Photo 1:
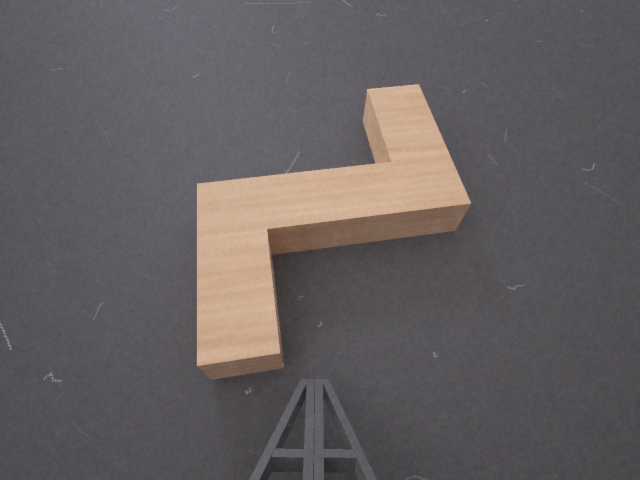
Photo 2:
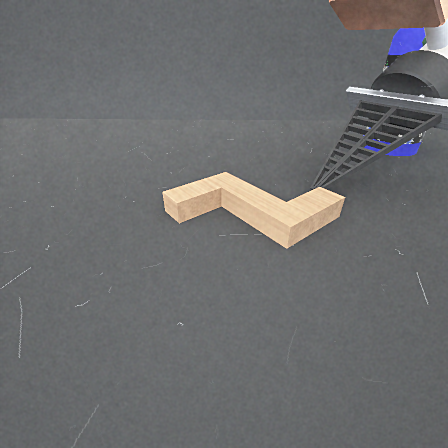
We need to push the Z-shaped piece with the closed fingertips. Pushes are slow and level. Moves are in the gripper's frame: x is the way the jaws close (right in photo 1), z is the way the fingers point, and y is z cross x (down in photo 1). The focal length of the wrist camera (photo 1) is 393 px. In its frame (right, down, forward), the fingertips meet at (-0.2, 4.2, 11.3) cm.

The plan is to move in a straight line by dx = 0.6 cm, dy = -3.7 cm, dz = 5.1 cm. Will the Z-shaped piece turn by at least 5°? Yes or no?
No
